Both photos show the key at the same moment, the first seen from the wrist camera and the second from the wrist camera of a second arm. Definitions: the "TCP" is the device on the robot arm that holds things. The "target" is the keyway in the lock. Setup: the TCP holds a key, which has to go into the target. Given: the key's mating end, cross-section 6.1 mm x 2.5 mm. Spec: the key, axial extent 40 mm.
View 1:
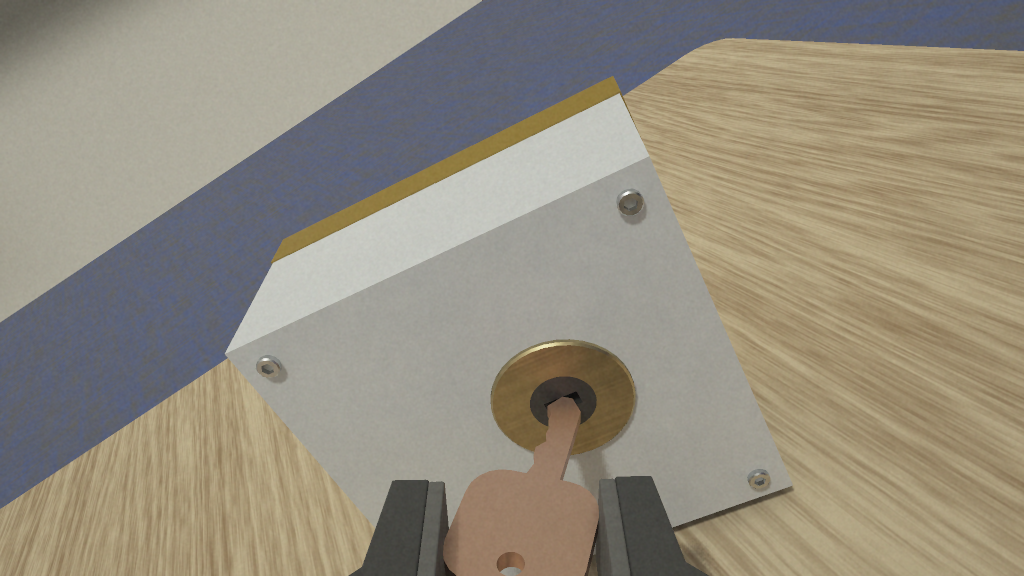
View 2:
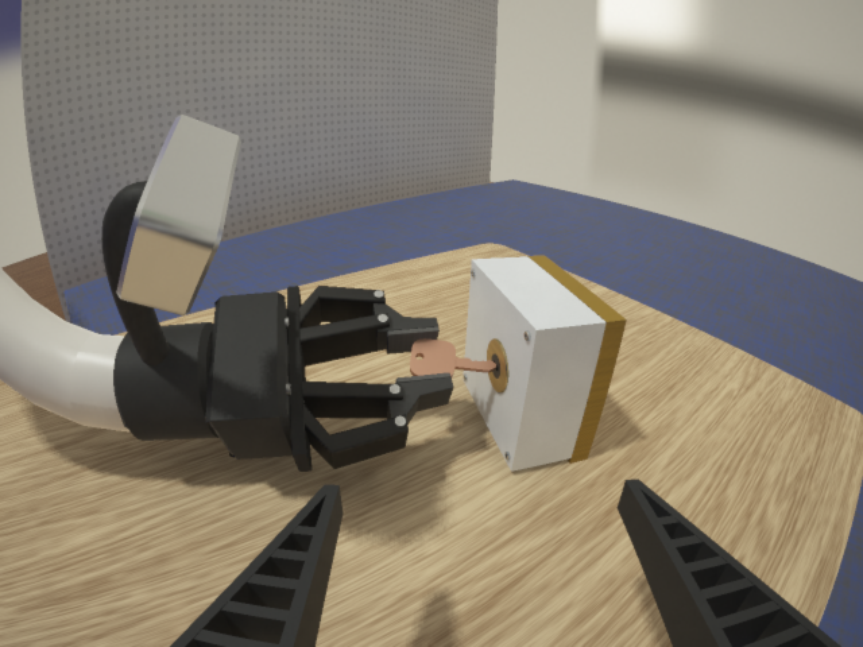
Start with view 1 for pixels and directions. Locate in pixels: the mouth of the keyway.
(563, 403)

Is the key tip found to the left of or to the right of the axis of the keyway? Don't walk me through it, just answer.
right

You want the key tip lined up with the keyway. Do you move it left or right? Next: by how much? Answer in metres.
left, 0.001 m

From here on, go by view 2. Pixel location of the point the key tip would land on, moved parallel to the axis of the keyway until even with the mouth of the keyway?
(496, 366)

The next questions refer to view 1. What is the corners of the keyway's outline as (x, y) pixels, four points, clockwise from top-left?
(543, 404), (576, 391), (582, 402), (550, 414)

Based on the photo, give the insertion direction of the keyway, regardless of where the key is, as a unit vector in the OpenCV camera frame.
[-0.02, -0.51, 0.86]

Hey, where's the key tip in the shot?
(567, 402)

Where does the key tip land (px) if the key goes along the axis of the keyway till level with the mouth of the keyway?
(567, 400)

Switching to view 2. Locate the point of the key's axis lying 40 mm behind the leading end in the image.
(411, 357)

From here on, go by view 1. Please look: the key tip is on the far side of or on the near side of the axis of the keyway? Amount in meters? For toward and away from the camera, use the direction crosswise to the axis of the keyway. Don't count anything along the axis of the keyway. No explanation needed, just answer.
0.000 m

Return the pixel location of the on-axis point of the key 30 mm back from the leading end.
(522, 536)

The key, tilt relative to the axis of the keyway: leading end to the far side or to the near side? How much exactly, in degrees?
near side, 2°

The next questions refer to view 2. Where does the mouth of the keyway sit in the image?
(495, 366)

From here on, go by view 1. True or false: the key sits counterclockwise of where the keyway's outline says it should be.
False.

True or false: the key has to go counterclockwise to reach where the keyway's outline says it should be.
True.

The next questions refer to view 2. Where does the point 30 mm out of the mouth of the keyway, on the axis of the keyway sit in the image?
(434, 373)

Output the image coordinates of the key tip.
(495, 366)

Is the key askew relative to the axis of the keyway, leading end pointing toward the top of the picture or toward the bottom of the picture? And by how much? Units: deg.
down, 13°
